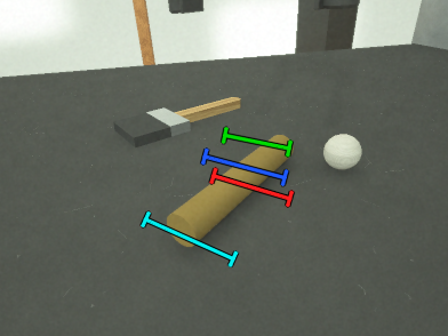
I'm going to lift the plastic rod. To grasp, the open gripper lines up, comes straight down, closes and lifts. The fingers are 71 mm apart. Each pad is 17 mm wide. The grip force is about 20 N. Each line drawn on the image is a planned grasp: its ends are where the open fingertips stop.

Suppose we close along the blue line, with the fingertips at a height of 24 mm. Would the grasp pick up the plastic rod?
No
